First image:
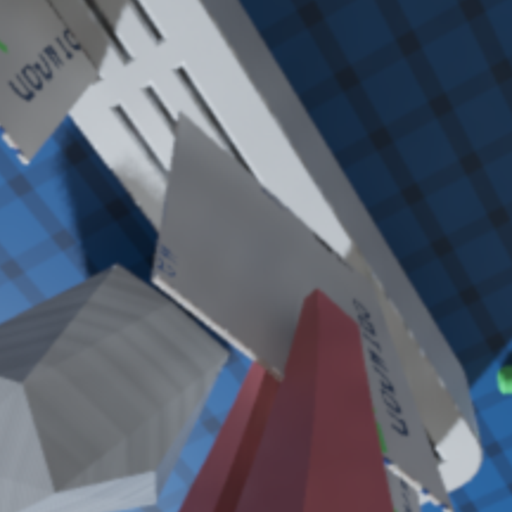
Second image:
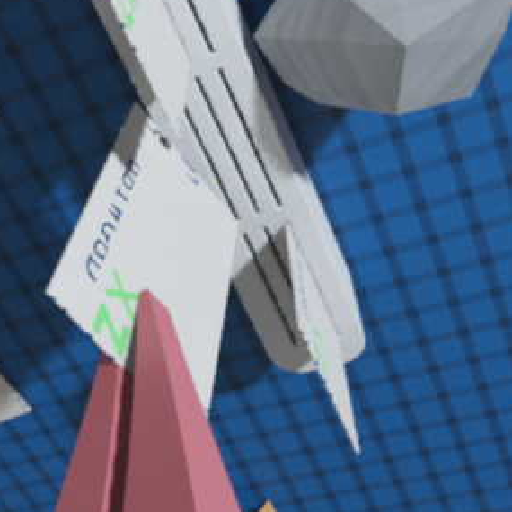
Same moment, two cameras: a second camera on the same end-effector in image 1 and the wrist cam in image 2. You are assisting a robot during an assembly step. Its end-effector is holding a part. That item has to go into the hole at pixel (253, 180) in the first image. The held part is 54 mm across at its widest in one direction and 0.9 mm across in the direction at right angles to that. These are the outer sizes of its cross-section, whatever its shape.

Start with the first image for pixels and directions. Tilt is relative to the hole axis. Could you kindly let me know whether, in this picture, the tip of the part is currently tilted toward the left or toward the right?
The tip is tilted toward the left.
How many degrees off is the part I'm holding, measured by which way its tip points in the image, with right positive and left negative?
-5°
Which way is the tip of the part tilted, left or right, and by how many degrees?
Left, 5 degrees
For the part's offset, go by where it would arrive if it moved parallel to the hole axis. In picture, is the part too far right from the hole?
Yes
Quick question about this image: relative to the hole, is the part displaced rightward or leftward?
It's displaced rightward.
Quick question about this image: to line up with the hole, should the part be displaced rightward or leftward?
It should be displaced leftward.
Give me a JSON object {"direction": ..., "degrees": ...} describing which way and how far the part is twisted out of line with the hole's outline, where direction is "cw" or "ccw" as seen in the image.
{"direction": "ccw", "degrees": 14}
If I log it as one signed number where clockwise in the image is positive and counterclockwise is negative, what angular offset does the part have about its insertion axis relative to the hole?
-14°
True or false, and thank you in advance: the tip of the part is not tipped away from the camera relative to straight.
False
